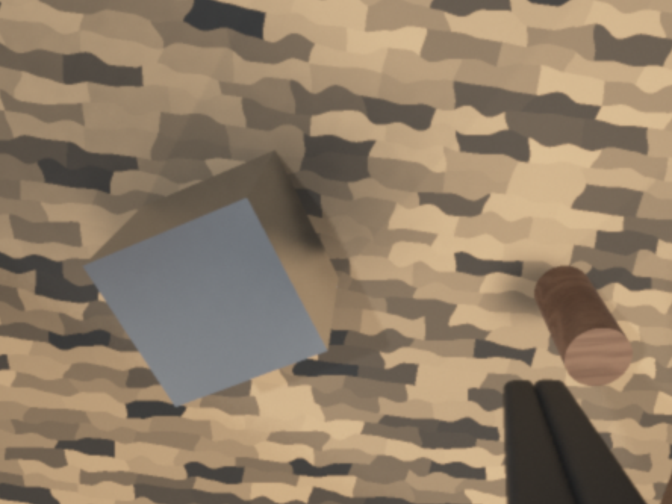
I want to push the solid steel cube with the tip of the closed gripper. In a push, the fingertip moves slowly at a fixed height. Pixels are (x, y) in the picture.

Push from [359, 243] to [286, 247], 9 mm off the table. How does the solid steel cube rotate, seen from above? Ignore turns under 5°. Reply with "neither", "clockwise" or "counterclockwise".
neither
